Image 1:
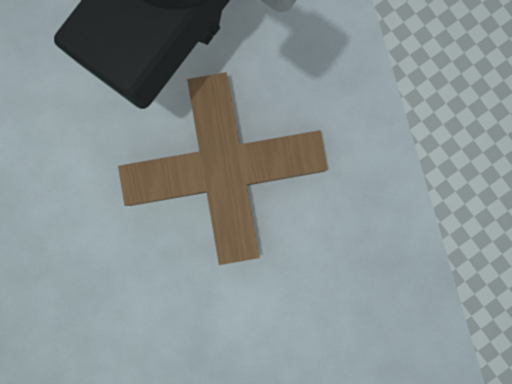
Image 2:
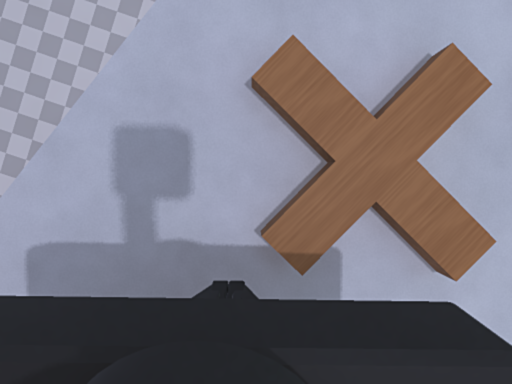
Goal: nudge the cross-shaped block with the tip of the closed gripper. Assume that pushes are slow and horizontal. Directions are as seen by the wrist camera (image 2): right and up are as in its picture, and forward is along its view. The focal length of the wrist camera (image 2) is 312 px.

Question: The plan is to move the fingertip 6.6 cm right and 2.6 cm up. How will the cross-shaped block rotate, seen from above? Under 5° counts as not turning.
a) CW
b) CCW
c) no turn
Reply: b
